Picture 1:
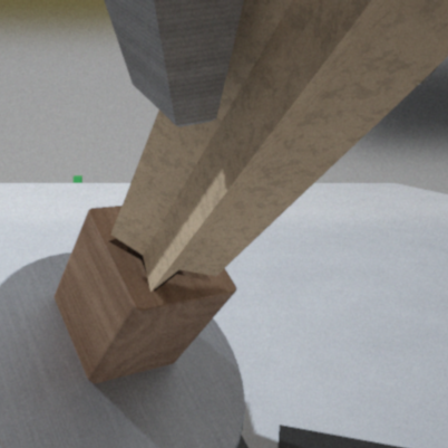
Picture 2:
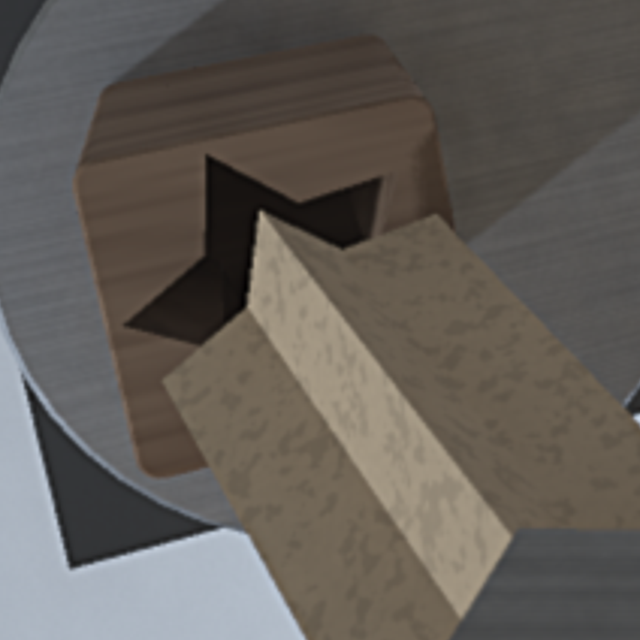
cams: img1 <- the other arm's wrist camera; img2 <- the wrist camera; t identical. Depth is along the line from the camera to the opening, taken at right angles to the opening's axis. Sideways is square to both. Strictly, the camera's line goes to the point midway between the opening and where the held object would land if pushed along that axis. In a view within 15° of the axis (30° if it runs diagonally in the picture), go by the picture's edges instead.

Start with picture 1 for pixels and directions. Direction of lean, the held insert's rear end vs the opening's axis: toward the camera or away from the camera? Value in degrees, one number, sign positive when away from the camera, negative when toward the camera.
-21

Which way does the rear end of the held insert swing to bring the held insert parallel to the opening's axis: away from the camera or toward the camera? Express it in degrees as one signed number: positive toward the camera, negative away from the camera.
-21

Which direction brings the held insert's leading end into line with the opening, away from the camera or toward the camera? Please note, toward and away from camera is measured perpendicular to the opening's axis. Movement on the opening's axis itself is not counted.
away

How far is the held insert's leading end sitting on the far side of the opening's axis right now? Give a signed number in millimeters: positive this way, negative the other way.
-3.2

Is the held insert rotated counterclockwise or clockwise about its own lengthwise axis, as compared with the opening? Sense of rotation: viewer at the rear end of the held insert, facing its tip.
clockwise

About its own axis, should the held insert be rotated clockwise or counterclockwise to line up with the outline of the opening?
counterclockwise
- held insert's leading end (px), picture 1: (168, 240)
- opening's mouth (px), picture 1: (162, 249)
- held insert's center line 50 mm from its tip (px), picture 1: (256, 107)
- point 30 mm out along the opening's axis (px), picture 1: (218, 157)
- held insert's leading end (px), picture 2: (320, 326)
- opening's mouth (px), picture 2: (287, 287)
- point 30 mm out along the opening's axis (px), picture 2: (309, 409)
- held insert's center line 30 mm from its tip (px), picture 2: (465, 521)
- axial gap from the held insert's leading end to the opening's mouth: 6.1 mm
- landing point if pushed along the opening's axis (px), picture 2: (315, 304)
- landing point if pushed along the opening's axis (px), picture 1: (158, 256)

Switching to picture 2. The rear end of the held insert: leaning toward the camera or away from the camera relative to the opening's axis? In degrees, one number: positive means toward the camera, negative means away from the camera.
-16

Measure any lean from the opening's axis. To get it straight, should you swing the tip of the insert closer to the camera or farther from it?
farther
